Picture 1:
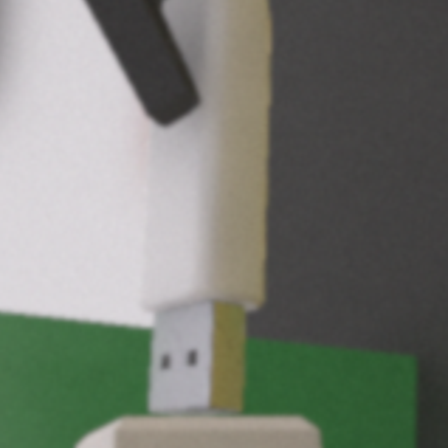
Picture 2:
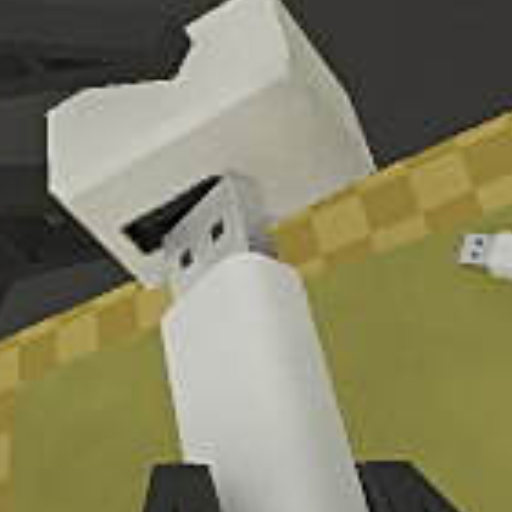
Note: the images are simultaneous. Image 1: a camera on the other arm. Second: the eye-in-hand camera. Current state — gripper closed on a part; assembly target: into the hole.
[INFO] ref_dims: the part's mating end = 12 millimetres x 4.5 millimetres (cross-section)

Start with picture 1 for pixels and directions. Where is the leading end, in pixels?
[193, 413]

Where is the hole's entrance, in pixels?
[199, 424]

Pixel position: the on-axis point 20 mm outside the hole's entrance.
[187, 246]

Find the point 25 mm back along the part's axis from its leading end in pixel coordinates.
[202, 201]

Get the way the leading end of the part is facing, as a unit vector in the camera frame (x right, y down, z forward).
[-0.10, 0.97, -0.23]

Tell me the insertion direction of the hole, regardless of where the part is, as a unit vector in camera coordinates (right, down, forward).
[0.01, 0.97, -0.26]

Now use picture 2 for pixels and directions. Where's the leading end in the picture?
[209, 212]

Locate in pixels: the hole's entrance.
[180, 216]

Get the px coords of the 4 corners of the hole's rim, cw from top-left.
[121, 228], [216, 176], [239, 203], [146, 254]

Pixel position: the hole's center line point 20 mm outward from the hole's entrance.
[204, 351]

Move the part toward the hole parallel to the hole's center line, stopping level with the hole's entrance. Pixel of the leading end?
[207, 203]

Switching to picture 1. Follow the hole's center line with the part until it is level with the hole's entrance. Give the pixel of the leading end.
[194, 426]

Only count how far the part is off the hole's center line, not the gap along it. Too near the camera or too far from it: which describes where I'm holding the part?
Too far from it.

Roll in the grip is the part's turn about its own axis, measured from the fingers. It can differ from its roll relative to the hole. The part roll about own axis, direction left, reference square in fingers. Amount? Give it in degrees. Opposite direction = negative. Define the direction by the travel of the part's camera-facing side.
32

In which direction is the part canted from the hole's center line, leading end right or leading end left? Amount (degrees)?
6 deg left

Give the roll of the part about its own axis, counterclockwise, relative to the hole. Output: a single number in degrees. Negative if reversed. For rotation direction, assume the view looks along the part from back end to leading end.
20

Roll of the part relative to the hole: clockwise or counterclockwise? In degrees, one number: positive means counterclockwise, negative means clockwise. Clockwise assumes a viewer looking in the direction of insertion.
20
